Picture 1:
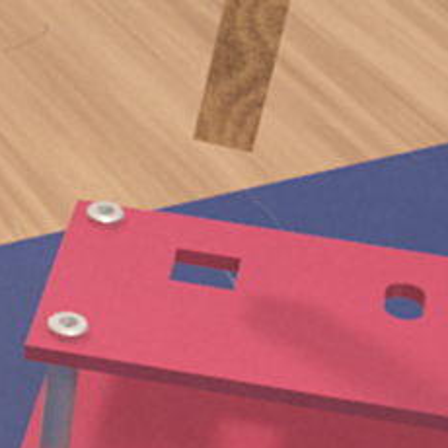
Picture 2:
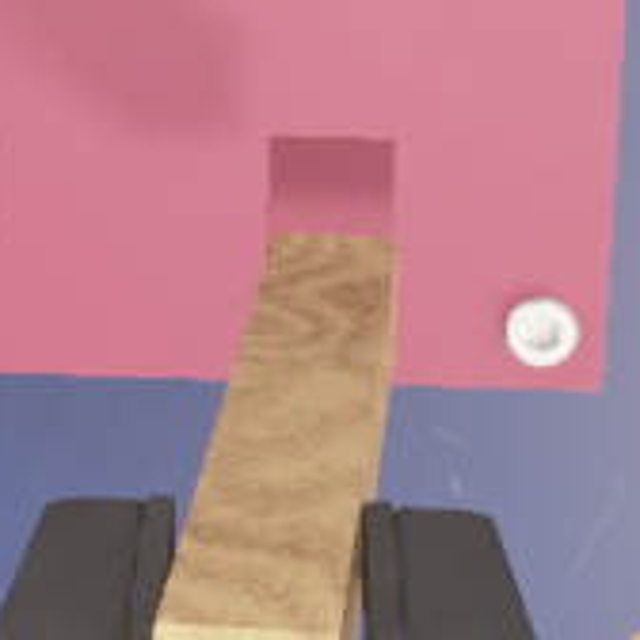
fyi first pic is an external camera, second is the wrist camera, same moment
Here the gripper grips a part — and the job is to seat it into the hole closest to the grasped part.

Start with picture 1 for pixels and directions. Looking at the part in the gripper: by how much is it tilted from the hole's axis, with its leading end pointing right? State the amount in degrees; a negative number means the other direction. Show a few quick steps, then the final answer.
Leading end at (225,132)
20 mm back along its center line: (254,15)
If it were straight, that would be at (244,13)
The difference has a component of 10.4 px right
At about 6.72 px/mm, that's 10.4 / 6.72 = 1.5 mm
Its rear end leans asin(1.5 / 20) = 4° that way, so its leading end points left
So: -4
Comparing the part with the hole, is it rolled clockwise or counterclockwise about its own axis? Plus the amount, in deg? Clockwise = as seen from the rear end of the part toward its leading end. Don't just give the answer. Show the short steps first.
Across its leading end, its midline runs from (196,126) to (255,139)
Matched to the hole, that would run from (196,126) to (255,139)
So it's rolled about 0°
So: 0°
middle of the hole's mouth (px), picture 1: (205,269)
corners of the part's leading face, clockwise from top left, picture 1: (200,113), (258,126), (252,152), (192,139)
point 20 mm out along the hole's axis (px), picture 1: (221,159)
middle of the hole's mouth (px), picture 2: (331,198)
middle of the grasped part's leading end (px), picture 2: (334,294)
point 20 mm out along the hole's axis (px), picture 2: (333,267)
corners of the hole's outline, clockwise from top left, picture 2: (269,135), (396,138), (391,260), (266,257)
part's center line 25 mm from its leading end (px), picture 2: (310,407)
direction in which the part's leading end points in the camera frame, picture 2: [0.10, -0.25, 0.96]
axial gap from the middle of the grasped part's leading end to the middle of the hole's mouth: 24.2 mm
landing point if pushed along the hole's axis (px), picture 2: (331,207)
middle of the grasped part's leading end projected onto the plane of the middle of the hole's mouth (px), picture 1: (205,266)
